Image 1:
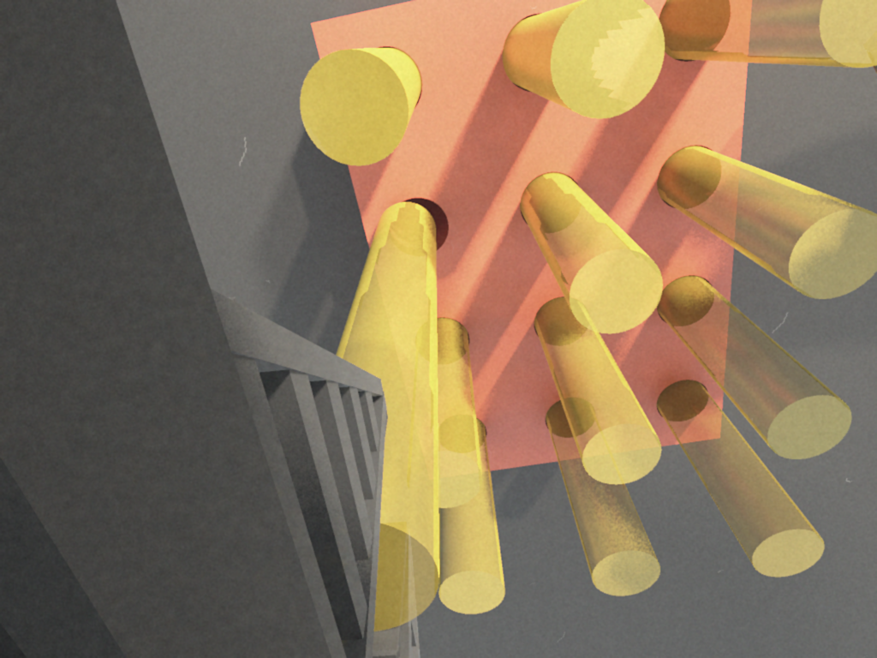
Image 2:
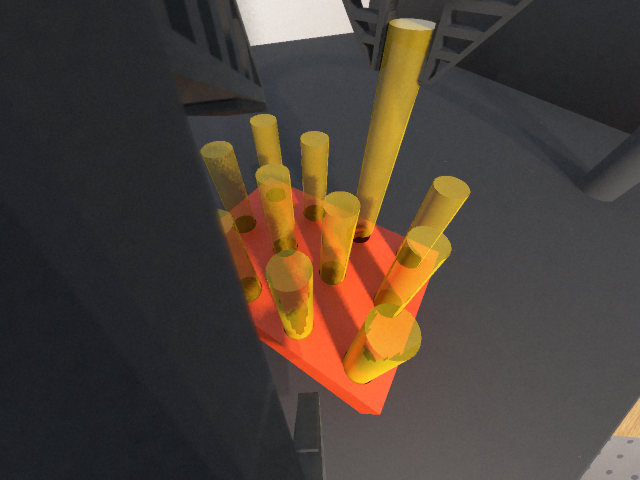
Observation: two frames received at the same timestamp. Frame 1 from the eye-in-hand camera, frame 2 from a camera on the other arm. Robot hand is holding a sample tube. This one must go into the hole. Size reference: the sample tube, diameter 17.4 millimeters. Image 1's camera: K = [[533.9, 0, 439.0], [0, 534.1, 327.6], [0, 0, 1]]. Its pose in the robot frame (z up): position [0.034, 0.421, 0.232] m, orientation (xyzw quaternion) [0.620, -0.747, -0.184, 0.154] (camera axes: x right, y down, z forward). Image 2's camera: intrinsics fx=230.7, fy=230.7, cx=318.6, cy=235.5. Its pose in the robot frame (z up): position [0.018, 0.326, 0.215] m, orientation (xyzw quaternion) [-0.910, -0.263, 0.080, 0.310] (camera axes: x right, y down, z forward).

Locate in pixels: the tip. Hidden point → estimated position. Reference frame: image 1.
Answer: (406, 230)

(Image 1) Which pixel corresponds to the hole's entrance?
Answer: (418, 227)

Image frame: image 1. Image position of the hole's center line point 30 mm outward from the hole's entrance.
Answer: (414, 263)

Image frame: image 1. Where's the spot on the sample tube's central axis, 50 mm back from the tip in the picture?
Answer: (396, 299)

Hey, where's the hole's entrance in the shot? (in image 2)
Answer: (358, 233)

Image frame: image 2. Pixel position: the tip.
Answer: (361, 229)

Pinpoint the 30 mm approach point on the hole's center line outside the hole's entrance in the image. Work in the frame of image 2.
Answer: (365, 206)

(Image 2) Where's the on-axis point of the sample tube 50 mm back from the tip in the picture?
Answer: (374, 177)

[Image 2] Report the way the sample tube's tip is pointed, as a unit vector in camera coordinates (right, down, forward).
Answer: [-0.01, 0.60, 0.80]

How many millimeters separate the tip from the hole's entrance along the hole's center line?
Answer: 2.3 mm

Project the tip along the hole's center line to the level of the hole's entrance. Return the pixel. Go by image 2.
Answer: (360, 231)

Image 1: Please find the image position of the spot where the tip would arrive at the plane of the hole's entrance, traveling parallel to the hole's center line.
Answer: (407, 227)

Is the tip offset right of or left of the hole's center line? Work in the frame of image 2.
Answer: right

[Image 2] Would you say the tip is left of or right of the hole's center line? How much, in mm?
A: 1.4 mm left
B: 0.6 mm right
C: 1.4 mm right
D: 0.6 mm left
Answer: C

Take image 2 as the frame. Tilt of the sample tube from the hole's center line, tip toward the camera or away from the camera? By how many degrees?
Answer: 0 deg

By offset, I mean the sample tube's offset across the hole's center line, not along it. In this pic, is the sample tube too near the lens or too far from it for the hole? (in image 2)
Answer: Too far

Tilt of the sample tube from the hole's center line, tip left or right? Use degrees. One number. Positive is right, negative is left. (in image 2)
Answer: 0
